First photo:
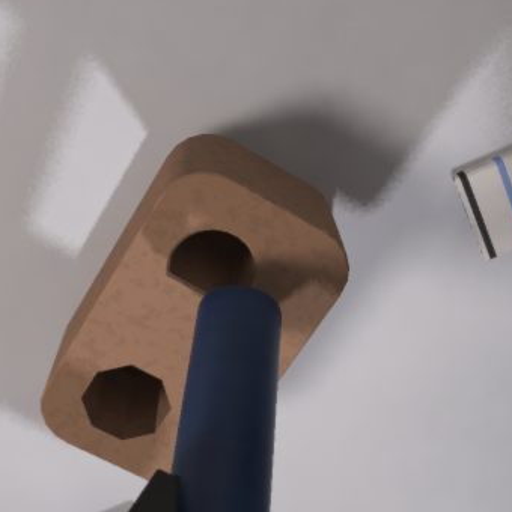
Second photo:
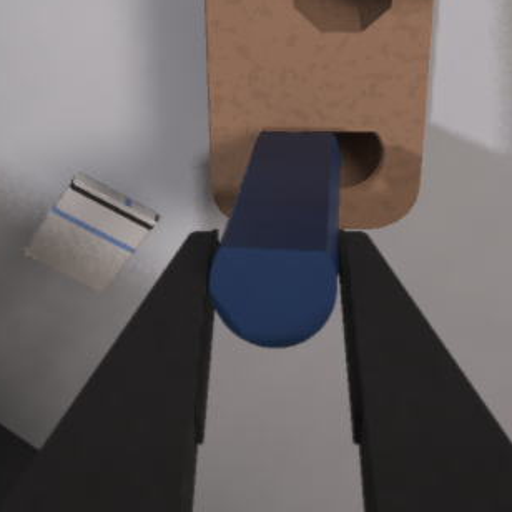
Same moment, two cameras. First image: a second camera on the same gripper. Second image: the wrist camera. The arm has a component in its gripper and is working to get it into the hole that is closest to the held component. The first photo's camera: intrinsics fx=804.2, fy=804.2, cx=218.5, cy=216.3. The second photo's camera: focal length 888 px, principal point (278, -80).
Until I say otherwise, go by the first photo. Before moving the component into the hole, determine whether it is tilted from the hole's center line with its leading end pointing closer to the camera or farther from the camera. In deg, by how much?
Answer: 19° closer
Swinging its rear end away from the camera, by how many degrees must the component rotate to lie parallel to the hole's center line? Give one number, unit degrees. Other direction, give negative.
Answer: -19
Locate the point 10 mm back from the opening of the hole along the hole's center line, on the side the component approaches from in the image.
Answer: (212, 294)
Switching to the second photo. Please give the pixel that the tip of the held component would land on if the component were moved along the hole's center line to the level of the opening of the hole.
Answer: (296, 140)
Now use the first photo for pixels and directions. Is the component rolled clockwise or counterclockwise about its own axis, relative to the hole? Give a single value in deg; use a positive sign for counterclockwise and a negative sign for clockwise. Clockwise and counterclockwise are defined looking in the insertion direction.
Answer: 0
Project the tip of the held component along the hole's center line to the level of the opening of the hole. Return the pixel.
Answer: (238, 302)
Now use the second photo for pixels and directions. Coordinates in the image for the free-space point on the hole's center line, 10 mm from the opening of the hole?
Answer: (341, 190)
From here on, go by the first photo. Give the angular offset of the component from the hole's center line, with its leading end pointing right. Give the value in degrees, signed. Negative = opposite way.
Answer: 6
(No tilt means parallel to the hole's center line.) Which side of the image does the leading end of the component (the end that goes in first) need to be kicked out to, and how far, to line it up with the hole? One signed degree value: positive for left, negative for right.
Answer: 6°
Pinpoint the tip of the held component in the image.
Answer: (239, 314)
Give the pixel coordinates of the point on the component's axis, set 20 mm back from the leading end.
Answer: (229, 401)
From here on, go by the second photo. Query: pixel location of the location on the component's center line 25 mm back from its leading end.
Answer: (287, 206)
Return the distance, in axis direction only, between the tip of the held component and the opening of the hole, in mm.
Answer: 4.8
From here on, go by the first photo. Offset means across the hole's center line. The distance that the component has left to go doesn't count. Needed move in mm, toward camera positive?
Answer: 7.0 mm
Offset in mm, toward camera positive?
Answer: -7.0 mm
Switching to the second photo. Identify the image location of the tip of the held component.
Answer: (296, 156)
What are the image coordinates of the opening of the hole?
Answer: (338, 155)
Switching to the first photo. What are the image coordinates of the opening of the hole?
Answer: (212, 270)
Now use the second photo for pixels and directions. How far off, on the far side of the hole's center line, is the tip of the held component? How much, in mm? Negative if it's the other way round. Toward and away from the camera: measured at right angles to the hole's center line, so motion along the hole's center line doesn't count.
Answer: -3.9
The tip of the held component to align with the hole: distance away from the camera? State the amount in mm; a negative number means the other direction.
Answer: 3.9
